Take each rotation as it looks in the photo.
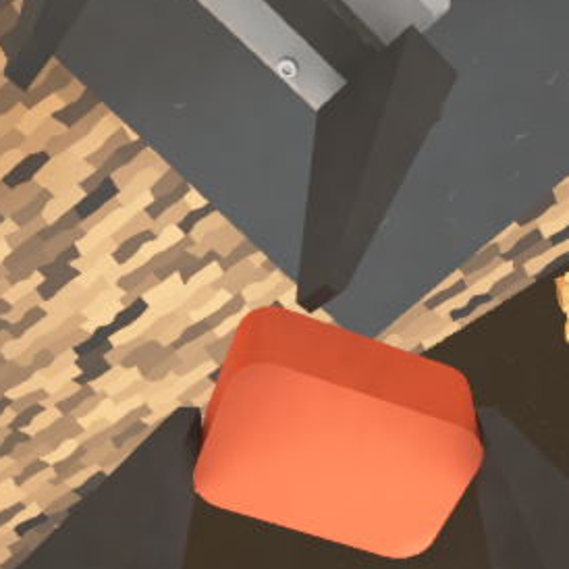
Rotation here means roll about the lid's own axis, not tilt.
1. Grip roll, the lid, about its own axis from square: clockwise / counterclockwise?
clockwise
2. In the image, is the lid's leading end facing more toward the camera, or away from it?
away
